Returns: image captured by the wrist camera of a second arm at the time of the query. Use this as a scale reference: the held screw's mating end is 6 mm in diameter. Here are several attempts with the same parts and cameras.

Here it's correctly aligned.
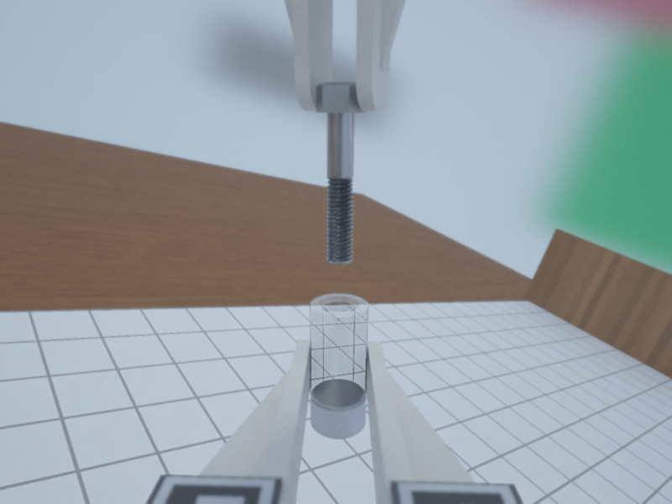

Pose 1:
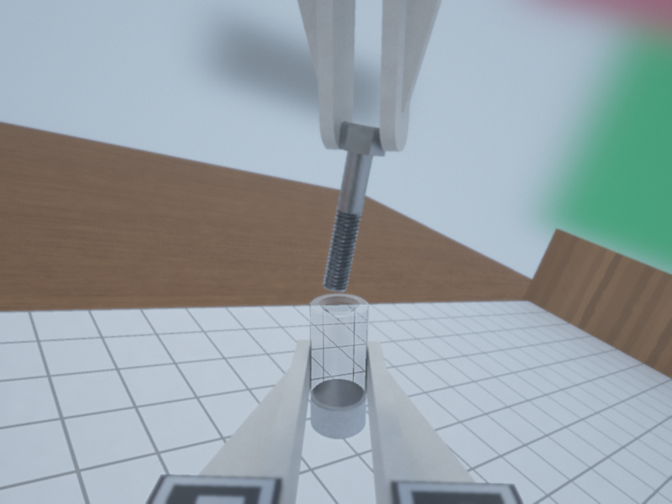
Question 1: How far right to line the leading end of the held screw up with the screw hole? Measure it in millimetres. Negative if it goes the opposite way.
1

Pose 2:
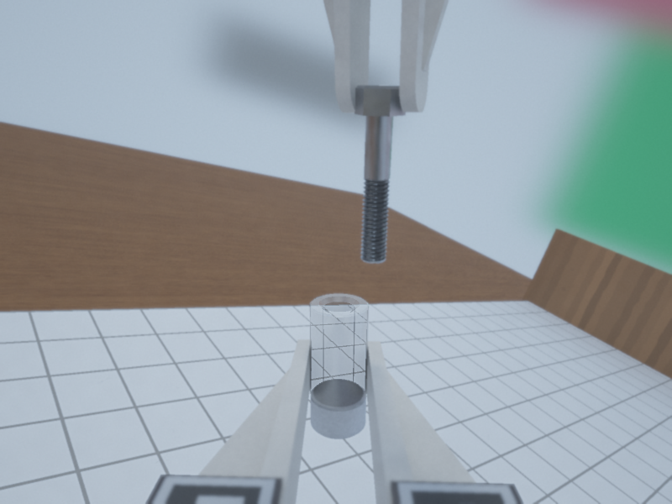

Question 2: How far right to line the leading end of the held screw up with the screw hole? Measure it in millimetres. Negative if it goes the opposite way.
-8

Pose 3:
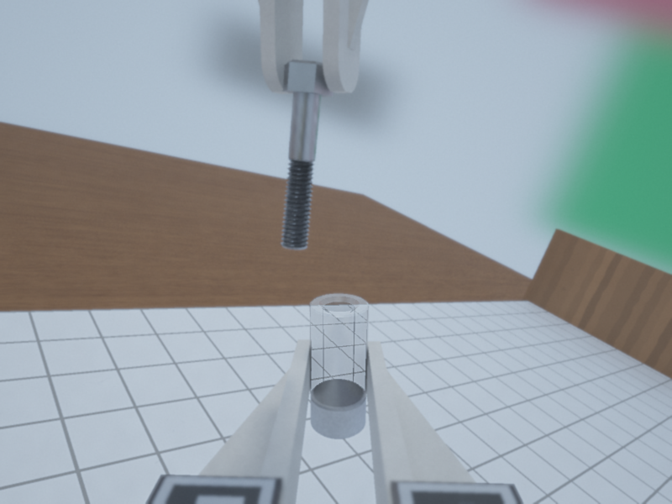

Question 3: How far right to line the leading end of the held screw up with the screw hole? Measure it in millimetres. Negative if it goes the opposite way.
10
